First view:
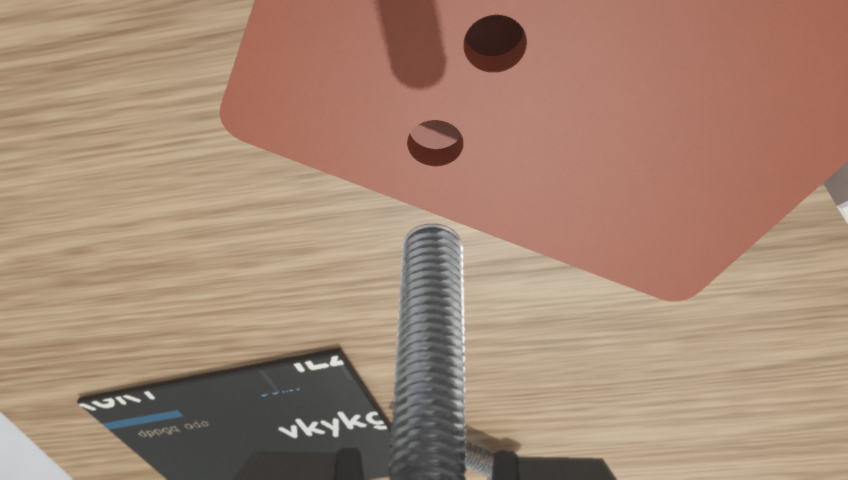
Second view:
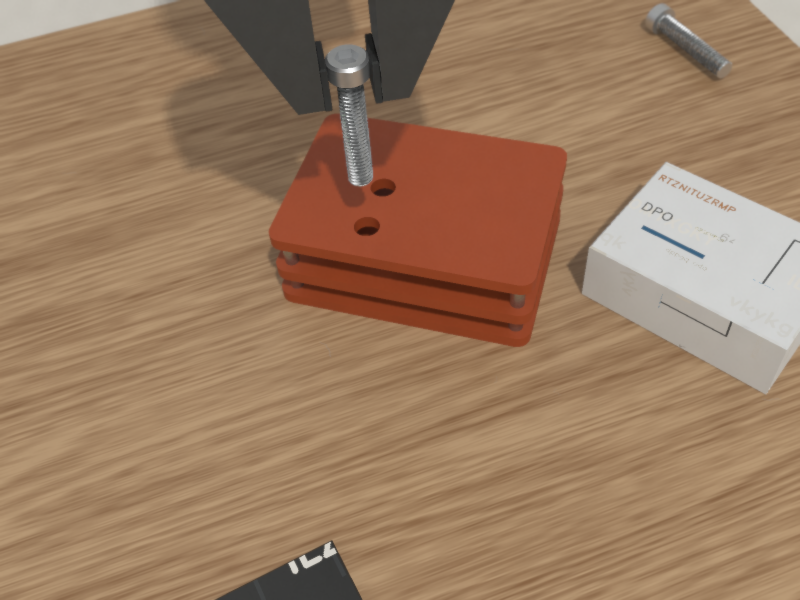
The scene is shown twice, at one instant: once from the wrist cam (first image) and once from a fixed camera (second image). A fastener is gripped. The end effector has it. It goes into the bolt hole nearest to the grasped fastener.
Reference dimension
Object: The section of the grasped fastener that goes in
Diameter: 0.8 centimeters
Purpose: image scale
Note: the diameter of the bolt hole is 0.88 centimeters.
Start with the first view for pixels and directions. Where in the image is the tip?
(432, 243)
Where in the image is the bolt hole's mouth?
(435, 143)
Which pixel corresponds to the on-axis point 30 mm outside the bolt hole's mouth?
(431, 286)
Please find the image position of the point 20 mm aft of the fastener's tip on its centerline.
(429, 367)
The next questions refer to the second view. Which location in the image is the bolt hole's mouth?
(366, 226)
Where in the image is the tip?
(360, 178)
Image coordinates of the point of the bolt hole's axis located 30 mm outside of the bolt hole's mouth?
(358, 160)
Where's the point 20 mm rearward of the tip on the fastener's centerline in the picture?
(355, 129)
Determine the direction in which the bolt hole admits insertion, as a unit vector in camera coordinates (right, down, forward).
[0.06, 0.62, 0.78]
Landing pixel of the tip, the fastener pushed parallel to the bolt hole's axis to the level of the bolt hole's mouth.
(366, 226)
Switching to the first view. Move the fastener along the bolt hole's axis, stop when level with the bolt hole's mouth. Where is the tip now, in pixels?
(435, 143)
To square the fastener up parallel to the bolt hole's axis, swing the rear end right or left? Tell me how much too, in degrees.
0°
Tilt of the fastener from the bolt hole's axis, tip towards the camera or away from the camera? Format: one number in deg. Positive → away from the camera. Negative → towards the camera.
0
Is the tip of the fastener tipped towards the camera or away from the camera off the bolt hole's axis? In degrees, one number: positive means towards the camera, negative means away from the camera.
0
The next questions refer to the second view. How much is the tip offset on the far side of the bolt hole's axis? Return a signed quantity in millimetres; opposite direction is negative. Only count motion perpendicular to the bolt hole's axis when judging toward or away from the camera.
0.0
